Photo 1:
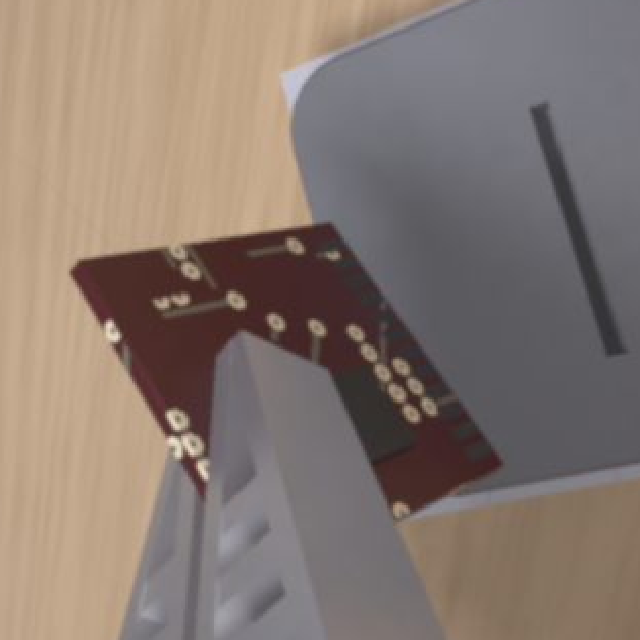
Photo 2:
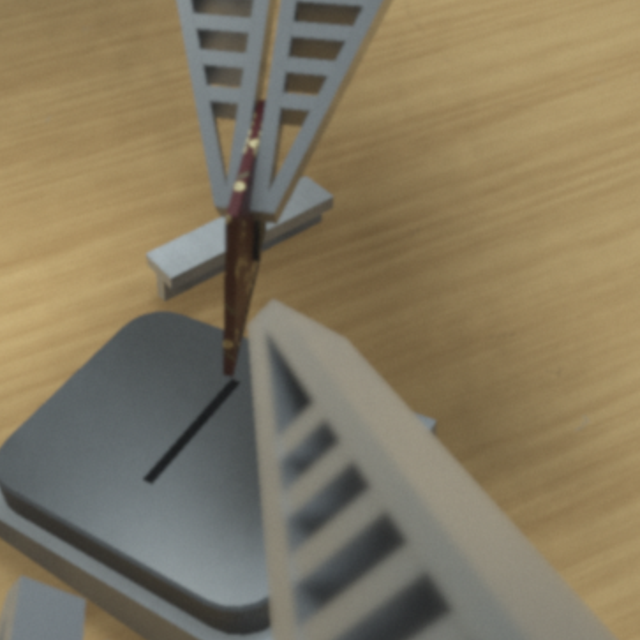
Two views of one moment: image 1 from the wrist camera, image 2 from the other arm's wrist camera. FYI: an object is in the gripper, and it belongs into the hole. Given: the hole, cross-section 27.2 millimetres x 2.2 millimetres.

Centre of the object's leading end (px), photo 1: [409, 341]
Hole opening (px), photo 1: [577, 227]
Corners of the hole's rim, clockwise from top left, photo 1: [528, 107], [548, 100], [627, 352], [606, 357]
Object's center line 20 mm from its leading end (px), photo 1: [262, 385]
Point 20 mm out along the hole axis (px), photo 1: [510, 236]
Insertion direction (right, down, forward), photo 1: [0.53, 0.00, 0.85]
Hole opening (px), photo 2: [193, 428]
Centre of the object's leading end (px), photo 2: [243, 313]
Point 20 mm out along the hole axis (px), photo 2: [174, 346]
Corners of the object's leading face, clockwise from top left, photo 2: [251, 257], [261, 258], [233, 377], [222, 376]
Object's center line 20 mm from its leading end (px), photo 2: [246, 215]
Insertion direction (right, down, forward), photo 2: [0.18, 0.75, 0.63]
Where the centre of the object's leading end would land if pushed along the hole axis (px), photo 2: [260, 423]
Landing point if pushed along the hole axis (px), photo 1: [509, 312]

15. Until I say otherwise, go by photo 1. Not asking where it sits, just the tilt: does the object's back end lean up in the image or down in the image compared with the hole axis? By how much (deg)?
1° down

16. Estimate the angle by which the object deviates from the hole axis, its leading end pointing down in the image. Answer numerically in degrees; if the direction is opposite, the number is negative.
-1

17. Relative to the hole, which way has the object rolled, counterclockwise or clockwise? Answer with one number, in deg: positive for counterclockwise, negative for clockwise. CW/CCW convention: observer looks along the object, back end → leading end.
24

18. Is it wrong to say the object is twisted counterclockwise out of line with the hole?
No

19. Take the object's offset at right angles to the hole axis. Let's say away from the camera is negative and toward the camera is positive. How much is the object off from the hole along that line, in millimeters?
-9.4 mm

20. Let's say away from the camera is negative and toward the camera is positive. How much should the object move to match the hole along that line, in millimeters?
+9.4 mm

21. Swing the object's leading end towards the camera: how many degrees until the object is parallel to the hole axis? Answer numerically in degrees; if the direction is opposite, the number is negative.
-10

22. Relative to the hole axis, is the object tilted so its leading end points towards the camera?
Yes

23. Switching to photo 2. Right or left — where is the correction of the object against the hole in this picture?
Left

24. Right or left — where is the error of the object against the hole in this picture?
Right
